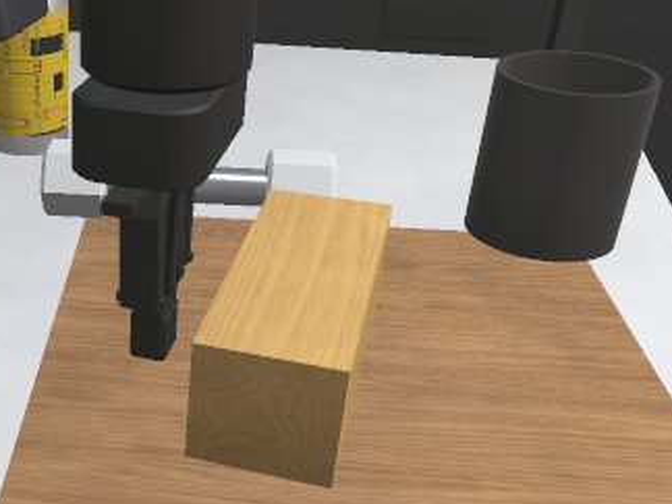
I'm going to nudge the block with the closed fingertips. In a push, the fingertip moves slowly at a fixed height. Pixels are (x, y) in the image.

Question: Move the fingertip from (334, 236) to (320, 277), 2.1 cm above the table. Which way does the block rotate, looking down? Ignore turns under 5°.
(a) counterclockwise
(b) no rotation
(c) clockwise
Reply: b
